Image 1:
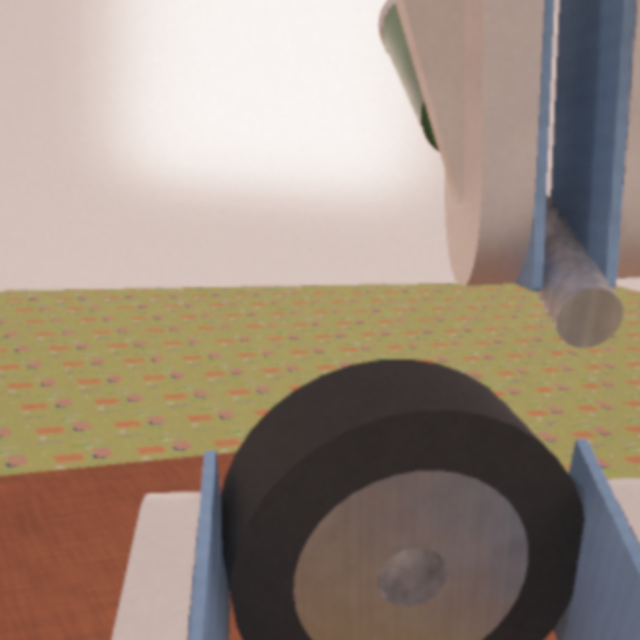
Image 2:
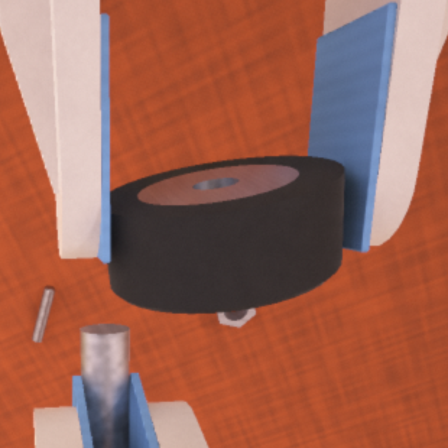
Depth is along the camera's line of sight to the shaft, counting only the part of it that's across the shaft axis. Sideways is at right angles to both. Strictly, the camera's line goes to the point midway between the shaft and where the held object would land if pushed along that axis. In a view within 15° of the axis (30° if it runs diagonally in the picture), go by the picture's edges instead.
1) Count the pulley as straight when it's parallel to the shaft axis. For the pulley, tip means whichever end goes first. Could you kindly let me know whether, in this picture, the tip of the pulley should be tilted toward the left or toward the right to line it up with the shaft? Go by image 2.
The tip should be tilted toward the left.
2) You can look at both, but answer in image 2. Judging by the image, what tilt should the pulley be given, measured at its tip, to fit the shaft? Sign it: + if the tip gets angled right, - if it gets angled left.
-6°
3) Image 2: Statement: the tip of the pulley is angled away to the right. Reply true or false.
true
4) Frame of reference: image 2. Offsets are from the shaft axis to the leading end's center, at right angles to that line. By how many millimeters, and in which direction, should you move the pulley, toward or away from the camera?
20.3 mm toward the camera
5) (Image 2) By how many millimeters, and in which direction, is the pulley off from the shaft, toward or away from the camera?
20.3 mm away from the camera
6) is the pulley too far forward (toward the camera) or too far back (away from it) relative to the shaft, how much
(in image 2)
too far back, 20.3 mm
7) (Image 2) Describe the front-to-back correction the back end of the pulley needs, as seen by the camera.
Leaning away from the camera
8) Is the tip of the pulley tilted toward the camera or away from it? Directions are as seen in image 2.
away
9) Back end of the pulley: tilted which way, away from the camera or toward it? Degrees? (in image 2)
Toward the camera, 11°
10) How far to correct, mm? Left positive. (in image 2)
13.8 mm
